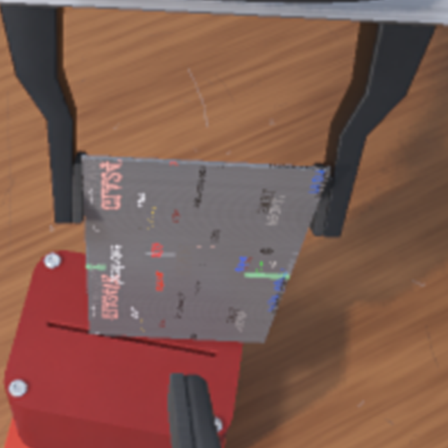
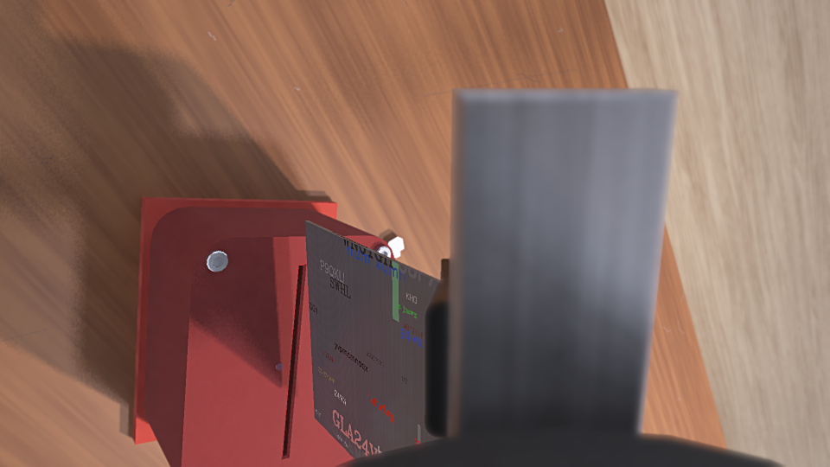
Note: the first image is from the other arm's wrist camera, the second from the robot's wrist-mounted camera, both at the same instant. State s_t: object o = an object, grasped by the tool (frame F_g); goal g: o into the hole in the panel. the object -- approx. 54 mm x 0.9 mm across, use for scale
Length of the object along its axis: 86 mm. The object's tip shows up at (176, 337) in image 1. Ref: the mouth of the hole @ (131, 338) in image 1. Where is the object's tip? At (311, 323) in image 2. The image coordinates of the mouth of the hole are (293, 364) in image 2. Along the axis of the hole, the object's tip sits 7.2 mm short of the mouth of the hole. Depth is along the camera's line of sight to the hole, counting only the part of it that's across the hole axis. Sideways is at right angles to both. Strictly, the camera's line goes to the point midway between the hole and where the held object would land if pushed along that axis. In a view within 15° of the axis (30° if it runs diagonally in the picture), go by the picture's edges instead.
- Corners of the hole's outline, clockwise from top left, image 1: (52, 322), (213, 351), (212, 355), (51, 325)
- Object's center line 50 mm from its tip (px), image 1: (191, 251)
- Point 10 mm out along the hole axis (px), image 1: (132, 324)
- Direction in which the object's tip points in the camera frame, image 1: [-0.02, 0.45, 0.89]
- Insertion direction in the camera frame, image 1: [-0.02, 0.45, 0.89]
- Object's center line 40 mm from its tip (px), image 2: (397, 387)
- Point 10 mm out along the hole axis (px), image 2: (309, 379)
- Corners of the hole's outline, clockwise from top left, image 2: (299, 270), (303, 269), (287, 452), (283, 453)
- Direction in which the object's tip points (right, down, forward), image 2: [-0.58, -0.21, 0.79]
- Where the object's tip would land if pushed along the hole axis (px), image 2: (299, 314)
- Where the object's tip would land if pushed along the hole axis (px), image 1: (174, 347)
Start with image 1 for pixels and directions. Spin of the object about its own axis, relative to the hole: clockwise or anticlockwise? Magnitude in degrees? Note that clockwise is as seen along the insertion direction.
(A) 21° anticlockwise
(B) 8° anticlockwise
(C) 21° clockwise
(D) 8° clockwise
B
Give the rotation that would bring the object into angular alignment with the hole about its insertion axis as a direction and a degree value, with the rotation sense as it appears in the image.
clockwise 8 deg
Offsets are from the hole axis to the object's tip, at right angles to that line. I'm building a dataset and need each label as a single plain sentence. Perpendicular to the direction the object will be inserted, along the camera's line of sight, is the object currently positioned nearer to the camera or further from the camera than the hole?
It is positioned nearer to the camera.
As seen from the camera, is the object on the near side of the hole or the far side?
near
